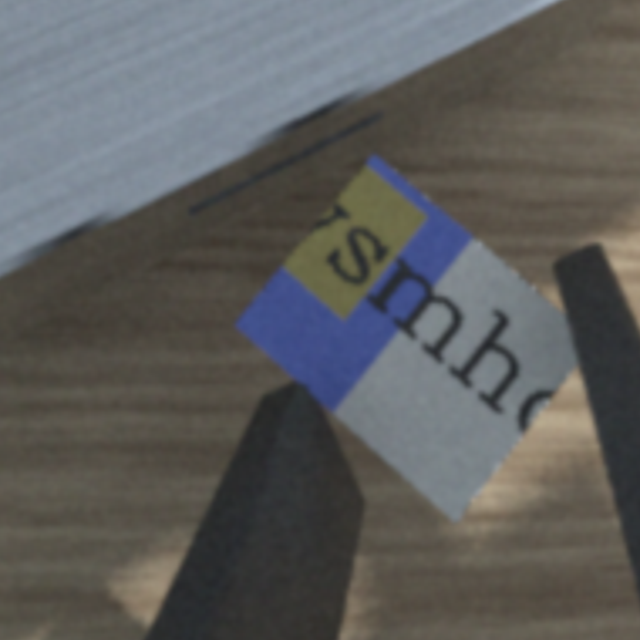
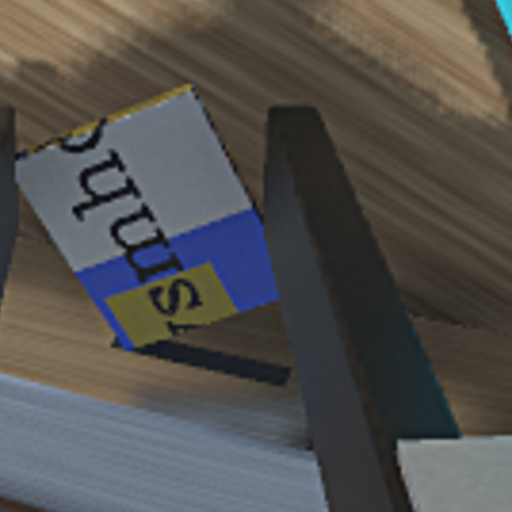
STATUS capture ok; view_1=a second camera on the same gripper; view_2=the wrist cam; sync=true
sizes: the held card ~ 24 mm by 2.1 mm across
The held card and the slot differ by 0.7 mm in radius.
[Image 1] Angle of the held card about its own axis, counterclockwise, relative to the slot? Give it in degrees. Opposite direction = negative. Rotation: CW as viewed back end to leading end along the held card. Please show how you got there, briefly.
Across its leading end, its midline runs from (236, 323) to (375, 154)
Matched to the slot, that would run from (231, 320) to (374, 162)
So it's rolled about 23° counterclockwise
=> +23
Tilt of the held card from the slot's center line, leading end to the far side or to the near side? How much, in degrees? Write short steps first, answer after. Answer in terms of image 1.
If it were straight, the held card would be seen about 79° from end-on
It's seen about 83° from end-on
Its back end leans 83 - 79 = 4° to the far side, so its leading end points to the near side
=> 4° to the near side
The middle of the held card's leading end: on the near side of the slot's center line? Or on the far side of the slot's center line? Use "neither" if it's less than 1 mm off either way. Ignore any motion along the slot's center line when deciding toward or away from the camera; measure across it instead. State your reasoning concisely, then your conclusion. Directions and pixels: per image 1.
Image 1: leading end at (306, 237), slot at (289, 161)
Image 2: leading end at (210, 318), slot at (199, 357)
Let g be the gap along the axis, d the offset away from image 1's camera, and s the offset to the right in image 1
s ≈ -2.5 mm
In image 1 it looks 8.4 mm out along the axis: 0.97 g + 0.26 d = 8.4
In image 2 it looks 4.8 mm out along the axis: 0.65 g + 0.73 d + 0.21 s = 4.8
Solving: g = 8.8 mm, d = -0.5 mm
=> neither
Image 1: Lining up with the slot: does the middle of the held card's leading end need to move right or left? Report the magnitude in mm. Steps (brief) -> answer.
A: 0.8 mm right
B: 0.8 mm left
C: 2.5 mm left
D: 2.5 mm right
Leading end at (306, 237), slot at (289, 161)
Gap along the axis ≈ 8.9 mm
Pushed straight in, it lands at (269, 171)
Its miss has a component of 21.8 px left
Scale that way ≈ 8.87 px/mm
Offset = 21.8 / 8.87 = 2.5 mm
=> D
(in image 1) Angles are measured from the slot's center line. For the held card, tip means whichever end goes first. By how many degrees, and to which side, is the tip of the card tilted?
19° to the left
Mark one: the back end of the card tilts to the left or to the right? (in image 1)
right
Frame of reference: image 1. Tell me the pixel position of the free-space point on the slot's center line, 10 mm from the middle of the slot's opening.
(331, 235)
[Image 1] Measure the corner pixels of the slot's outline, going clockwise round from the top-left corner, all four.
(188, 208), (384, 109), (380, 119), (188, 217)
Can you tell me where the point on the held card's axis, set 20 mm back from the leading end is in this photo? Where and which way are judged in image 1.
(442, 355)
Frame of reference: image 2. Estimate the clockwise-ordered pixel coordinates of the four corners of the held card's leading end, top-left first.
(127, 341), (296, 283), (297, 293), (126, 351)
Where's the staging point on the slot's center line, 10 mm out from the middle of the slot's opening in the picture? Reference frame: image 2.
(191, 308)
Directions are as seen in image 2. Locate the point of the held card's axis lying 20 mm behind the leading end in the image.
(142, 202)
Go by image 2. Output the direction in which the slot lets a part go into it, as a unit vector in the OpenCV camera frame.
[0.15, 0.79, 0.59]
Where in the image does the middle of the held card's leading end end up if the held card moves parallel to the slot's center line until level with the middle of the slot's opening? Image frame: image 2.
(216, 362)
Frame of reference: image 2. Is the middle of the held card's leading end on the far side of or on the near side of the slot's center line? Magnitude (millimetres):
1.2 mm to the near side
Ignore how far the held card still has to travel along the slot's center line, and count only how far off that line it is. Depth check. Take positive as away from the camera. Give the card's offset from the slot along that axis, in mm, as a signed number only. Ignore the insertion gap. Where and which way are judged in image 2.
-1.2
